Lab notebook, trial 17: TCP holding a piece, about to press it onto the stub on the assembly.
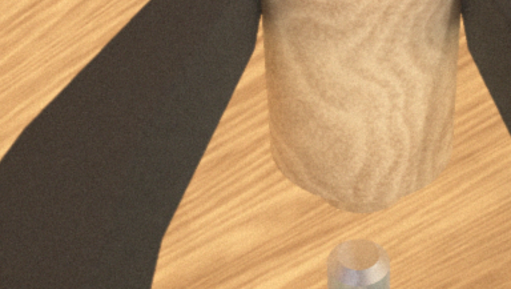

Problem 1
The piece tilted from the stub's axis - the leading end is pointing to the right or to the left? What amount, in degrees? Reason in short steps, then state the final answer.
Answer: Leading end at (361, 182)
30 mm back along its center line: (361, 43)
If it were straight, that would be at (361, 43)
The difference has a component of 0.0 px to the left
At about 6.07 px/mm, that's 0.0 / 6.07 = 0.0 mm
Its rear end leans asin(0.0 / 30) = 0° that way
=> 0°

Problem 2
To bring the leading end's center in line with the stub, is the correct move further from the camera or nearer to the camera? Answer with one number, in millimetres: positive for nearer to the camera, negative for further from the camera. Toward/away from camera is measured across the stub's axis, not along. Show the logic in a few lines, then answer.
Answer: Leading end at (361, 182), stub at (358, 254)
Gap along the axis ≈ 16.5 mm
Pushed straight on, it lands at (361, 248)
Its miss has a component of 5.7 px further from the camera
Scale that way ≈ 3.9 px/mm
Offset = 5.7 / 3.9 = 1.5 mm
=> 1.5
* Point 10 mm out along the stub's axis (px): (358, 214)
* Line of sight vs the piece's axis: 48°
